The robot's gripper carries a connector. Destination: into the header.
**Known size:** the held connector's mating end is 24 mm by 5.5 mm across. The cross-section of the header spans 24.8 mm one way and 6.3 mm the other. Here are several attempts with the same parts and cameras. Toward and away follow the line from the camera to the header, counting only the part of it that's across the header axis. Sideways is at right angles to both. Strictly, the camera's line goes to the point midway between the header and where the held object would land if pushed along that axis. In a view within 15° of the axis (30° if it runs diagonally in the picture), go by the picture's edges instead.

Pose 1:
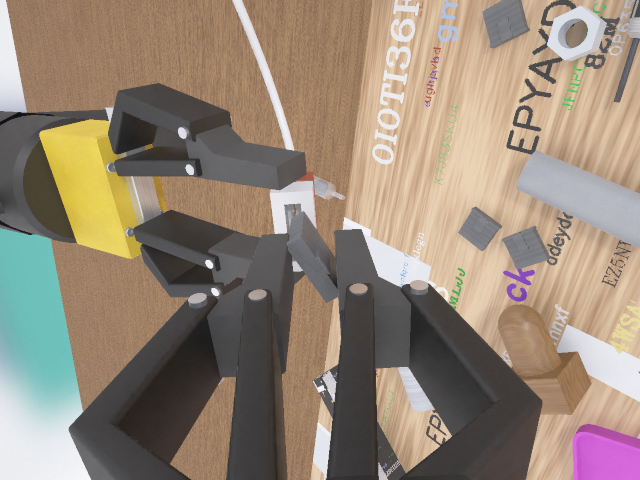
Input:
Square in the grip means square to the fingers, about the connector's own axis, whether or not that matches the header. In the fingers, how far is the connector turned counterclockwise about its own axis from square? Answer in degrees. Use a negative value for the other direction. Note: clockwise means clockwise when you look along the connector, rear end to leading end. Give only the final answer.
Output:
28

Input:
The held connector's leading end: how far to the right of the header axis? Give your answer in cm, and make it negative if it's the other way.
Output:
0.75

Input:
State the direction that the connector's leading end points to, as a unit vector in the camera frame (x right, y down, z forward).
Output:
[-0.02, -0.40, 0.92]

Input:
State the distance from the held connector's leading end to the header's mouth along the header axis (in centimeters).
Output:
0.38

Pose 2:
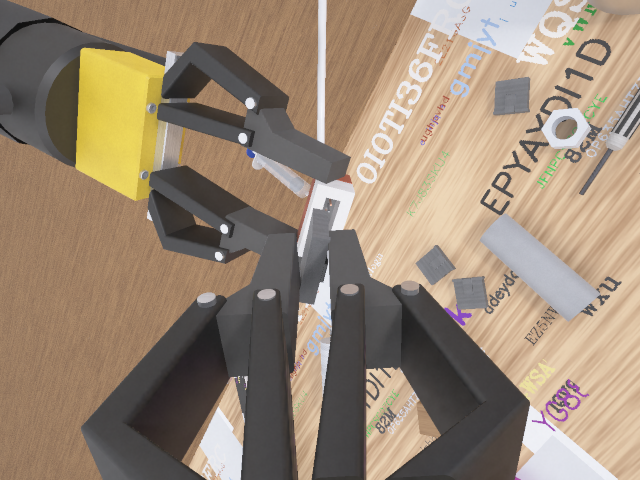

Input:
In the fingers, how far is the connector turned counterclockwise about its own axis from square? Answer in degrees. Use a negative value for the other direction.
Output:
-16

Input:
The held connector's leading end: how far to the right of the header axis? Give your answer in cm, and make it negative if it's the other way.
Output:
-0.49

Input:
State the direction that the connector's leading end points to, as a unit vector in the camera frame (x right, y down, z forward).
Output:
[-0.02, -0.44, 0.90]

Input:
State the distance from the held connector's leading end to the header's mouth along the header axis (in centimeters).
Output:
1.86

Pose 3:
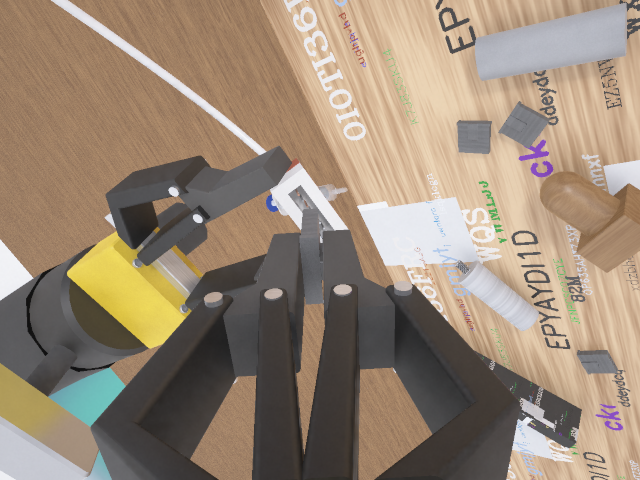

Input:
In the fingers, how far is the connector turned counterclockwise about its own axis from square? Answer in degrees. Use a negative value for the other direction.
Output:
0

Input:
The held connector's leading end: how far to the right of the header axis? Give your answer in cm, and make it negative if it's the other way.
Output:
-0.40

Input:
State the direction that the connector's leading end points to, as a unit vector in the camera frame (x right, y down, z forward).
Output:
[-0.02, -0.44, 0.90]

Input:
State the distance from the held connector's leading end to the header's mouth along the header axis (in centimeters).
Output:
1.34

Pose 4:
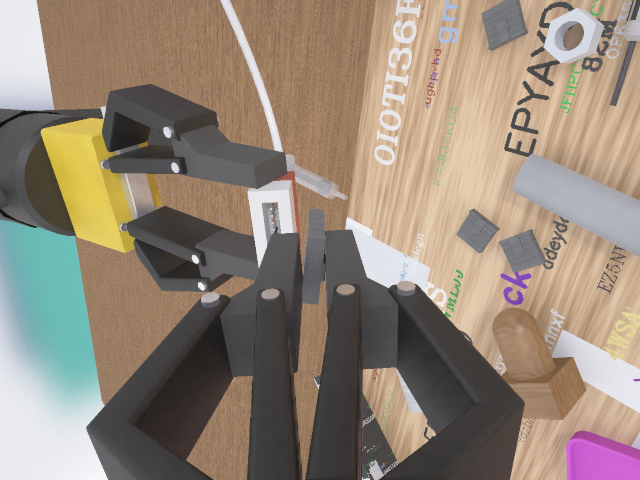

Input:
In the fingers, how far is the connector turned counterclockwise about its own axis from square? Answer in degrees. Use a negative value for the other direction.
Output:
-9

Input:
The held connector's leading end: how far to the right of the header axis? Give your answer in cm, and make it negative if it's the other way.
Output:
1.59

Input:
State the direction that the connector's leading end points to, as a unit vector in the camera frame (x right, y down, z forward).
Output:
[-0.02, -0.44, 0.90]

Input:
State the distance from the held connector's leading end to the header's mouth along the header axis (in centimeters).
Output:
0.80
